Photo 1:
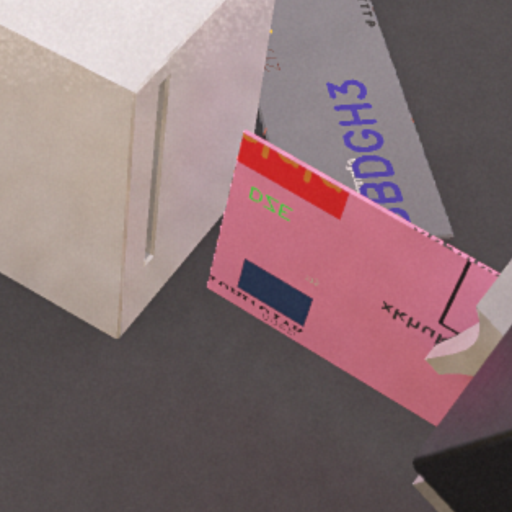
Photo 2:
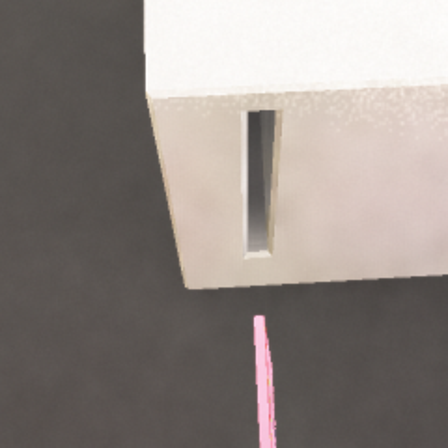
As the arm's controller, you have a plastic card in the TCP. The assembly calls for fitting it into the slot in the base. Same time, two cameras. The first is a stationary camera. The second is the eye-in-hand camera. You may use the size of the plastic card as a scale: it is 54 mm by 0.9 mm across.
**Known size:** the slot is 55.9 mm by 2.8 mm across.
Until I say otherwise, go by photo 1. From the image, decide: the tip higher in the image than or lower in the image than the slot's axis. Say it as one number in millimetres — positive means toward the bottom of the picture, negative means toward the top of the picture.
0
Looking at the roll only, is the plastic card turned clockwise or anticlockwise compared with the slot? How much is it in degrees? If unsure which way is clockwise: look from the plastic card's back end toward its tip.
anticlockwise, 2.1°
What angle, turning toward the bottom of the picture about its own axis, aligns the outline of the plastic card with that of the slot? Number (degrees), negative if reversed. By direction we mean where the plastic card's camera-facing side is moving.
-2.1
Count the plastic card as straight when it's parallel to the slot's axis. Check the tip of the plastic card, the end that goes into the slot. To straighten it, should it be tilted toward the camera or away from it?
Away from it
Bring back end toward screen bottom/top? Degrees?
Toward screen top, 2.5°
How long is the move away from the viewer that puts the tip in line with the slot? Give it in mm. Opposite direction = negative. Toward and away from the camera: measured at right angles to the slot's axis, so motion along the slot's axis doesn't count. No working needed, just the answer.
0
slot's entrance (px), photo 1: (156, 176)
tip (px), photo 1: (224, 213)
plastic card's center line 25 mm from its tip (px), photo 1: (329, 275)
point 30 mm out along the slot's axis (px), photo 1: (280, 242)
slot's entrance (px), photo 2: (259, 197)
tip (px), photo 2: (264, 345)
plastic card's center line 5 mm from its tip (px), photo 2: (267, 393)
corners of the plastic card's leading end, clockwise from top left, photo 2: (254, 317), (264, 316), (271, 365), (264, 366)
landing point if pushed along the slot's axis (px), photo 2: (257, 196)
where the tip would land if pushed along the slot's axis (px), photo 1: (155, 177)
